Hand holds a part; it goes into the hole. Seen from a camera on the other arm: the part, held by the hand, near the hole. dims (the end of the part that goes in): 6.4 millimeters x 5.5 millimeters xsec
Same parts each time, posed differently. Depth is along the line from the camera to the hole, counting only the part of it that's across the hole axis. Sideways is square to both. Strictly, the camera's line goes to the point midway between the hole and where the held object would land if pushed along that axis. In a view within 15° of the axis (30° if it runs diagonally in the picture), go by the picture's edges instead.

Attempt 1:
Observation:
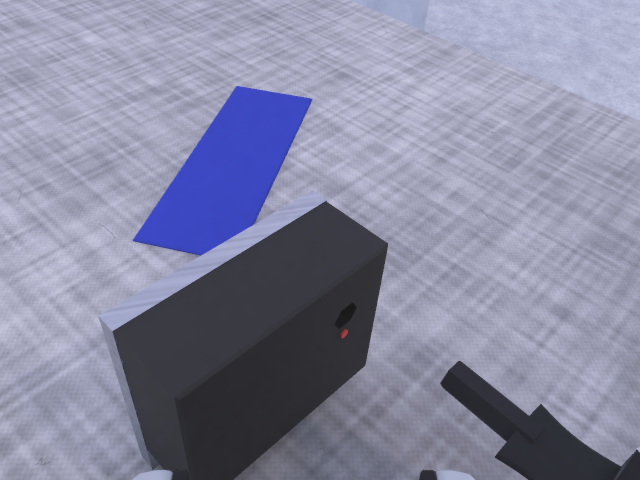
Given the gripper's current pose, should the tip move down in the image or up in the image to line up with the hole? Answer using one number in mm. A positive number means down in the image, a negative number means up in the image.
3.6

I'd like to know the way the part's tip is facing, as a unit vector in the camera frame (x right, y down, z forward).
[-0.69, -0.55, 0.48]

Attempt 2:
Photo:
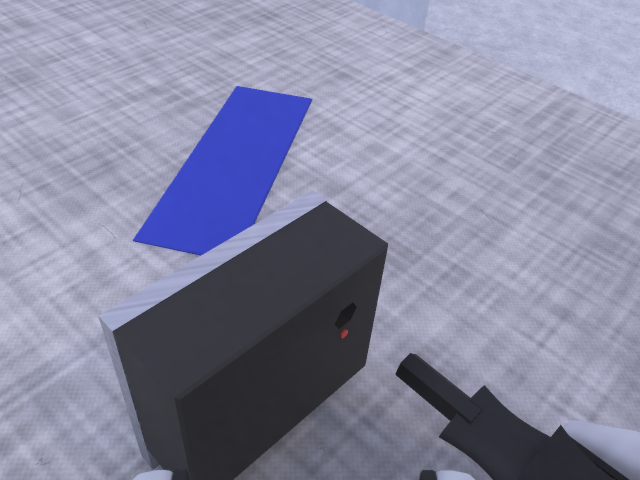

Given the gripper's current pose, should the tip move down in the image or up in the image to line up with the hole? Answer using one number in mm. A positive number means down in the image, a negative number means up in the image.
-0.1

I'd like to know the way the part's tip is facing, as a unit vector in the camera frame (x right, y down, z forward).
[-0.69, -0.52, 0.50]

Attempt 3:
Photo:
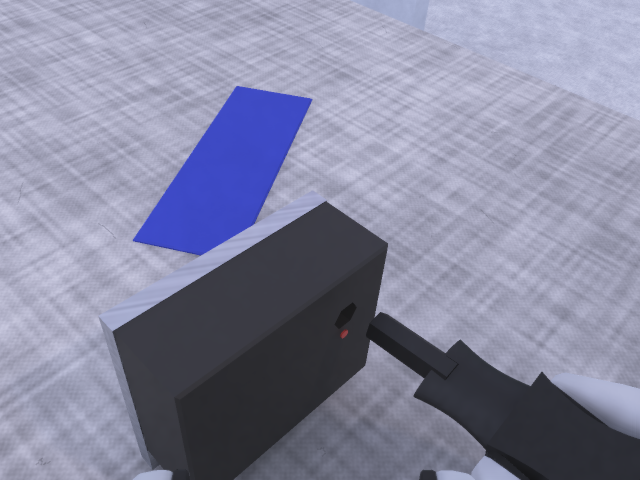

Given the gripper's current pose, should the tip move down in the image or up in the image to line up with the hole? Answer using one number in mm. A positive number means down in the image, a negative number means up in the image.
2.3

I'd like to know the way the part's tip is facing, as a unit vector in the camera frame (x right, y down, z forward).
[-0.72, -0.46, 0.52]

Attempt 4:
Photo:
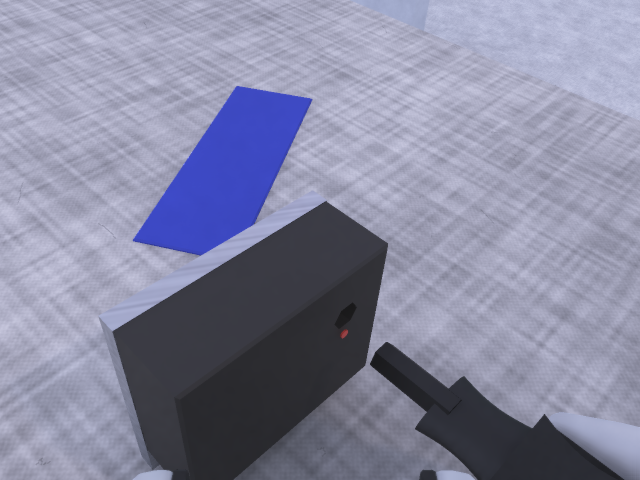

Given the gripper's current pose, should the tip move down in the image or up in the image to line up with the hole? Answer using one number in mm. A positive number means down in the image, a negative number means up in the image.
-1.6

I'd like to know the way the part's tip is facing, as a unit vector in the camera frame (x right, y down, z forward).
[-0.69, -0.50, 0.52]

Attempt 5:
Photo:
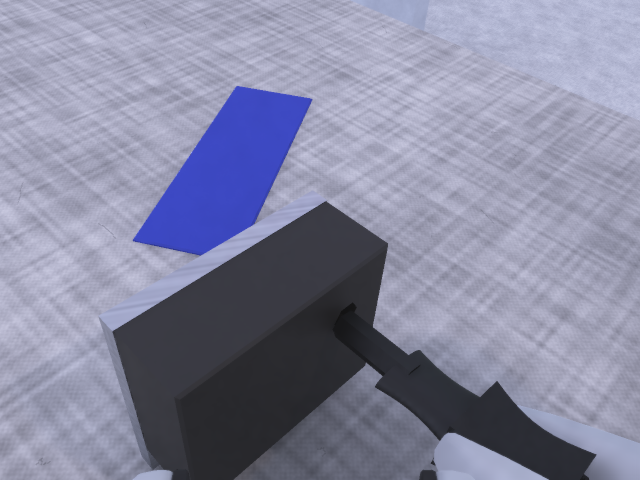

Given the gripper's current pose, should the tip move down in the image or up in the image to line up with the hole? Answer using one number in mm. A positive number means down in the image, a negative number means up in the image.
-1.5

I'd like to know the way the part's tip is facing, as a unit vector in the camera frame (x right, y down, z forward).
[-0.70, -0.52, 0.49]

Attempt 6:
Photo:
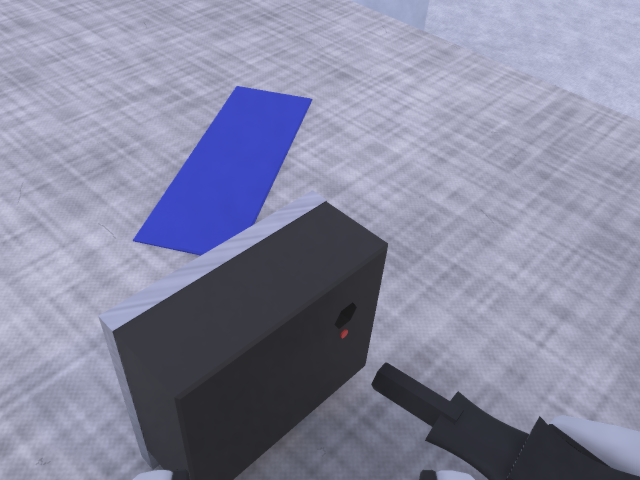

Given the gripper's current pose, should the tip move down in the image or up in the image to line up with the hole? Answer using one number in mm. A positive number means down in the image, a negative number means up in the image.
-5.0

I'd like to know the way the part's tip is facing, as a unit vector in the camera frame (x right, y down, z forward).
[-0.80, -0.44, 0.41]

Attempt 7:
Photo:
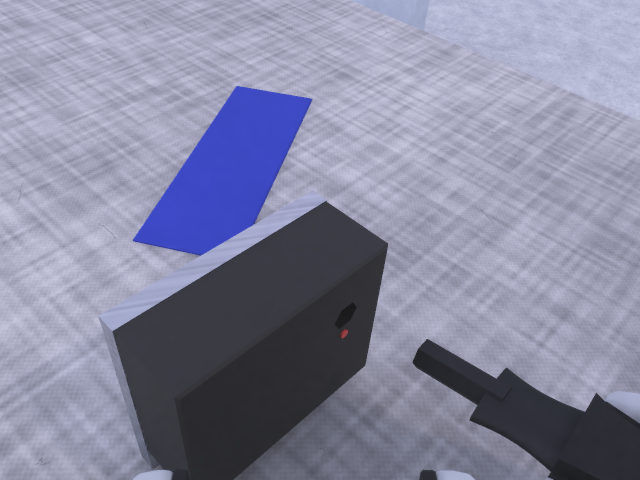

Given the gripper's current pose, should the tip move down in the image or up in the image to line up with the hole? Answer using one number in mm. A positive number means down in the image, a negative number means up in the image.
3.4

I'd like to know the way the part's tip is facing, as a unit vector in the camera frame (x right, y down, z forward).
[-0.76, -0.41, 0.50]

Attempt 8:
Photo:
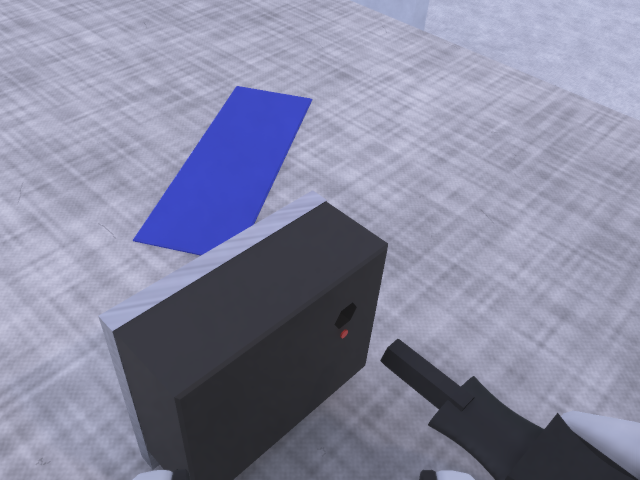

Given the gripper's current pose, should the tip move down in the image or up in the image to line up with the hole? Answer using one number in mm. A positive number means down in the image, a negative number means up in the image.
0.0

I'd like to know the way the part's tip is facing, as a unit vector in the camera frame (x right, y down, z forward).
[-0.70, -0.52, 0.49]
